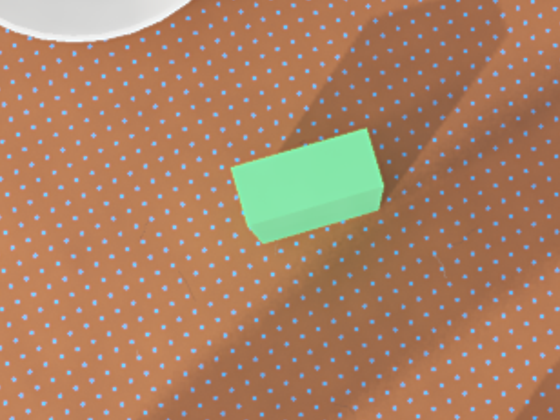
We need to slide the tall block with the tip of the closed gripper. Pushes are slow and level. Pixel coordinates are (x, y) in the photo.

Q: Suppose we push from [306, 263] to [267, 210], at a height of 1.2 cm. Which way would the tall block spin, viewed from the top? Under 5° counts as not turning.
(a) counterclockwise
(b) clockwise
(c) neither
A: b
